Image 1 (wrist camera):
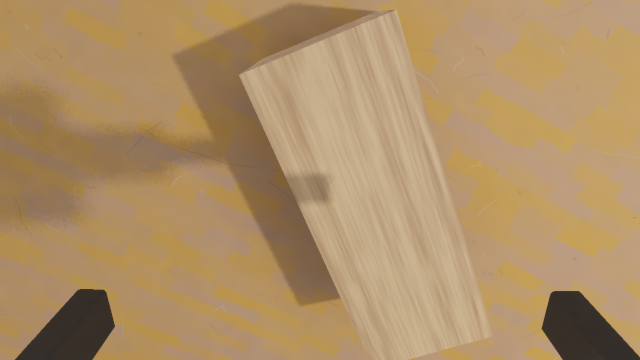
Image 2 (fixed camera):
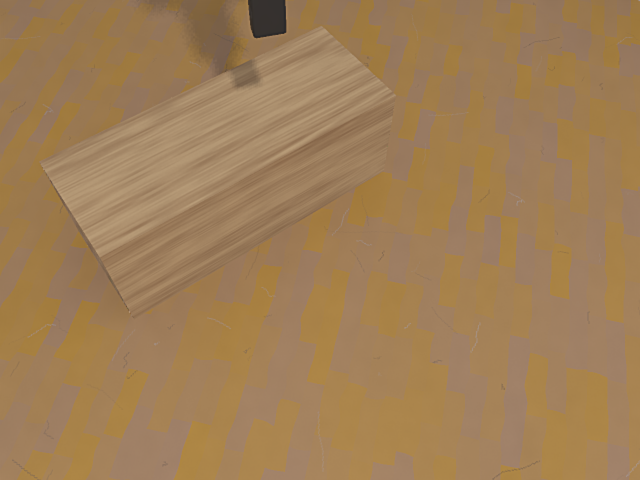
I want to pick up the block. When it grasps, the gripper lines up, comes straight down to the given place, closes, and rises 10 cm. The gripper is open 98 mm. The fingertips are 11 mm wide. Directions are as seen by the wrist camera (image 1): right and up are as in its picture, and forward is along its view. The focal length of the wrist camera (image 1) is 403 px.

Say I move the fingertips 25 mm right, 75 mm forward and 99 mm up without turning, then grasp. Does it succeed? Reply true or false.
false

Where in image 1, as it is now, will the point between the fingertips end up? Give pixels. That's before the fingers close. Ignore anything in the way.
[384, 9]

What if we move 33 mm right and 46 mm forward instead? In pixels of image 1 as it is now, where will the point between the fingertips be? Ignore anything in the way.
[421, 265]

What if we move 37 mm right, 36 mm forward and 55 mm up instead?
[442, 98]

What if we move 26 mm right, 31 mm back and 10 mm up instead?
[499, 305]

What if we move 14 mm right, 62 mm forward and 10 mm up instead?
[361, 229]
